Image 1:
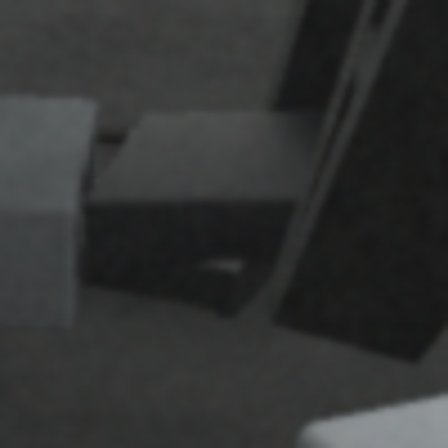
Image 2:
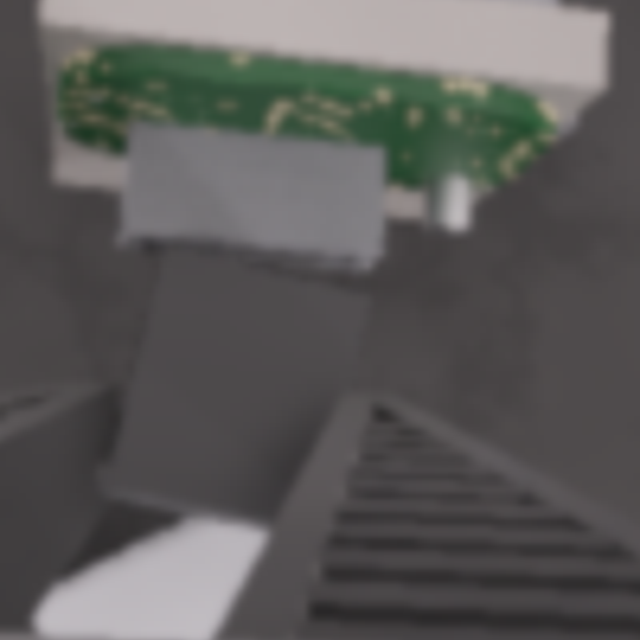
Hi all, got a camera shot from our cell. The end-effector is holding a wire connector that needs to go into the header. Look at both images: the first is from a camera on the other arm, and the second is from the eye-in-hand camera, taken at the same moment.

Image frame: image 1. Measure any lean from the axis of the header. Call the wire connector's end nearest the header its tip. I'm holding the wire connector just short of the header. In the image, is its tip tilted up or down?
Down
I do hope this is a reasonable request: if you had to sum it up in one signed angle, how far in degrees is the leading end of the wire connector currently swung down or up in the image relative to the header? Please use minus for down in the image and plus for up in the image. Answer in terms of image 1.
-4°
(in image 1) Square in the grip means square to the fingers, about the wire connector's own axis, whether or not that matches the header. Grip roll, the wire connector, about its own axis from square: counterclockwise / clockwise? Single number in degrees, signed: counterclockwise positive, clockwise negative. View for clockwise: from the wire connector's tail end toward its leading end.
-14
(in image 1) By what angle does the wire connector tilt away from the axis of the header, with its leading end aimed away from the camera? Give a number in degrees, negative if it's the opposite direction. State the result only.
+11
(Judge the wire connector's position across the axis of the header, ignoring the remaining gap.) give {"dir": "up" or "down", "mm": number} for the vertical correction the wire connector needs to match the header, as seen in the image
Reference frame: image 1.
{"dir": "down", "mm": 1.9}
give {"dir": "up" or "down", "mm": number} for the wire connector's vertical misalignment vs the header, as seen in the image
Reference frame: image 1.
{"dir": "up", "mm": 1.9}
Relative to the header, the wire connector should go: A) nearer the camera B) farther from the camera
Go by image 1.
A
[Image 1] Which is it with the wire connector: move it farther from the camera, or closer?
Move it closer to the camera, 1.2 mm.
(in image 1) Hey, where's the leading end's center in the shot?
(116, 185)
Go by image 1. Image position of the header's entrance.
(84, 209)
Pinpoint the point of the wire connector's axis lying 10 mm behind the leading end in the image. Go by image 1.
(249, 183)
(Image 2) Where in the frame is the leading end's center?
(266, 274)
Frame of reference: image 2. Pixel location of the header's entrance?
(248, 252)
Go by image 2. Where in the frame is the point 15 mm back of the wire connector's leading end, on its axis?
(232, 422)
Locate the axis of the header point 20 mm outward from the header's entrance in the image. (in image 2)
(233, 458)
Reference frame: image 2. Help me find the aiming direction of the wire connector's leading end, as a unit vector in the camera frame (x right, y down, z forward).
[0.19, -0.93, 0.30]
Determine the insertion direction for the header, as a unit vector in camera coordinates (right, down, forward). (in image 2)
[0.06, -0.99, 0.15]
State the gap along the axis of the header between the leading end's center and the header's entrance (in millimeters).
2.2
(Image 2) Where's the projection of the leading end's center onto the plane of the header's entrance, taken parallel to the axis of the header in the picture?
(267, 251)
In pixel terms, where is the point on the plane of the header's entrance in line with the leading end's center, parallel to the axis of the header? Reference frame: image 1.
(86, 184)
